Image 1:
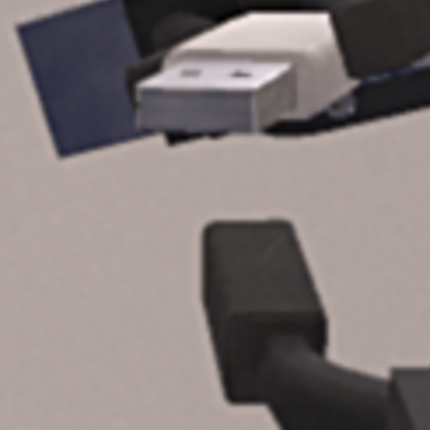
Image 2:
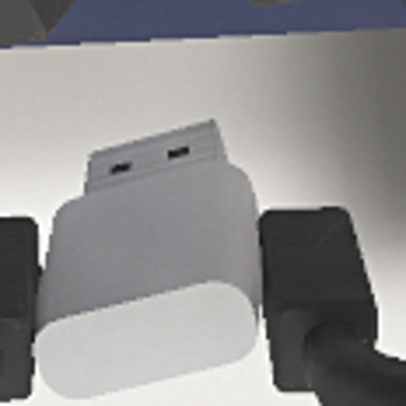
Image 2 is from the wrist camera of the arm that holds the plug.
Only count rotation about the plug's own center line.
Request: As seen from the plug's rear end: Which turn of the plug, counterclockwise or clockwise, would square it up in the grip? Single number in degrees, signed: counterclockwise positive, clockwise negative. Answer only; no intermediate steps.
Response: -15.8
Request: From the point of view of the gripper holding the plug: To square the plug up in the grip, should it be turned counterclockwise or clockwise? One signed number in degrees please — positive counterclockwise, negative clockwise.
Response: -15.8
